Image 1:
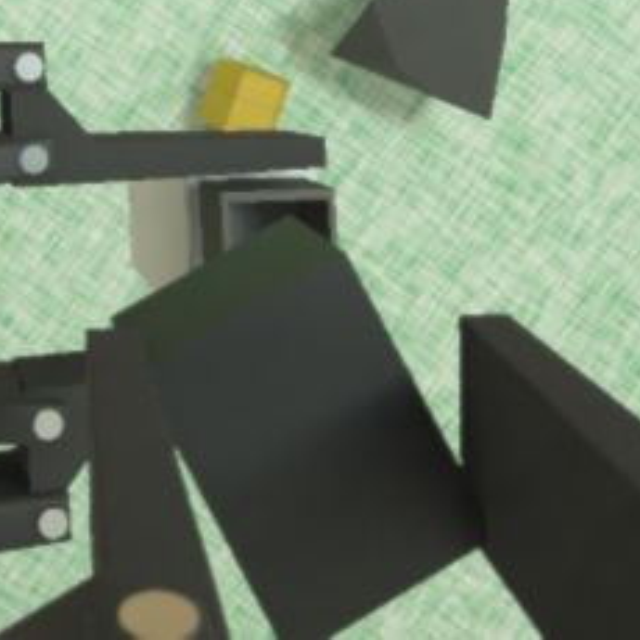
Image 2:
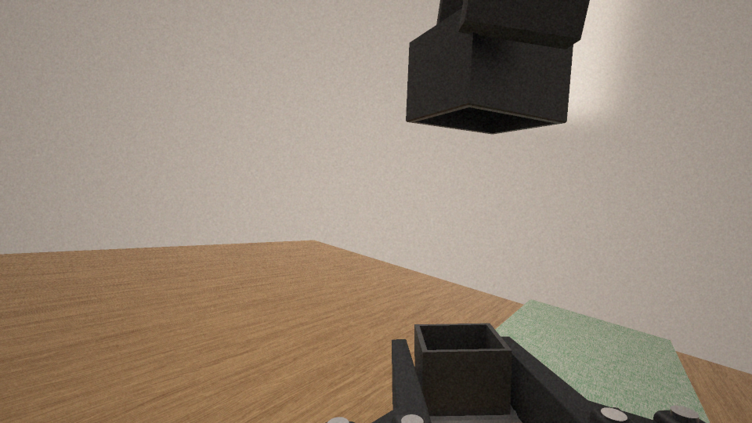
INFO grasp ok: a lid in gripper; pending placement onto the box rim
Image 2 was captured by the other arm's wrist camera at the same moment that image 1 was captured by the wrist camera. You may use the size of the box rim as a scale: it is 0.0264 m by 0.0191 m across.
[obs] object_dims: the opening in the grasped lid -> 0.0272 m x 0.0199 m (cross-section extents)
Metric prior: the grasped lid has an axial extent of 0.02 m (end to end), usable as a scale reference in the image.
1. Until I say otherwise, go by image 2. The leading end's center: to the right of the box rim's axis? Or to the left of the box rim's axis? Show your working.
Leading end at [483, 122], box rim at [459, 336]
Gap along the axis ≈ 64.2 mm
Pushed straight on, it lands at [478, 367]
Its miss has a component of 19.7 px right
Scale that way ≈ 3.54 px/mm
Offset = 19.7 / 3.54 = 5.6 mm
Answer: Right
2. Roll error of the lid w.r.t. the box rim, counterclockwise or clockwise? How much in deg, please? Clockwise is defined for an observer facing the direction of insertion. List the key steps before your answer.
Across its leading end, its midline runs from [432, 114] to [525, 129]
Matched to the box rim, that would run from [421, 120] to [544, 125]
So it's rolled about 27° counterclockwise
Answer: Counterclockwise, 27 degrees
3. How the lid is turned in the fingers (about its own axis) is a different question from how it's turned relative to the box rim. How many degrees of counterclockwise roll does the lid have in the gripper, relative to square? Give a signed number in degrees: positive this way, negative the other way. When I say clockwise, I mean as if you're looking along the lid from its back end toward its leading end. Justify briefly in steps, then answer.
Across its leading end, its midline runs from [432, 114] to [525, 129]
Square in the fingers, that would run from [421, 120] to [544, 125]
So it's rolled about 26° counterclockwise
Answer: 26
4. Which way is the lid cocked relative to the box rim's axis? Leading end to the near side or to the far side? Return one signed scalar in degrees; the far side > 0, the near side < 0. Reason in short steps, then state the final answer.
If it were straight, the lid would be seen about 99° from end-on
It's seen about 101° from end-on
Its back end leans 101 - 99 = 2° to the far side, so its leading end points to the near side
Answer: -2
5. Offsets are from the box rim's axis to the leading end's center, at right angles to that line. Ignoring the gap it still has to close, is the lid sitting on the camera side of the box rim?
Yes
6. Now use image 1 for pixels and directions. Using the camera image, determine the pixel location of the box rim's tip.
[282, 272]
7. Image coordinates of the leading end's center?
[264, 387]
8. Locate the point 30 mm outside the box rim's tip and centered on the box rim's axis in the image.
[336, 310]
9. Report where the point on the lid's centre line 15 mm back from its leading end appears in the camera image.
[303, 436]
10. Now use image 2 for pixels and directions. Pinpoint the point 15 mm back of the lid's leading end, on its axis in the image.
[487, 60]
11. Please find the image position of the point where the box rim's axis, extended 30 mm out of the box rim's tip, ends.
[460, 244]
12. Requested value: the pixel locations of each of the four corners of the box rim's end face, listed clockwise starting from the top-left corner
[414, 324], [489, 323], [512, 350], [422, 352]
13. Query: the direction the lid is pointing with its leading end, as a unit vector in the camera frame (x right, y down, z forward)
[-0.04, 1.00, 0.08]
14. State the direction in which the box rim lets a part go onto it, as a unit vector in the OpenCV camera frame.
[0.01, 0.99, 0.11]
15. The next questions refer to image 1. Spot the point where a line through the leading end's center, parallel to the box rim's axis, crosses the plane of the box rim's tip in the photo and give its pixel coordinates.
[171, 279]
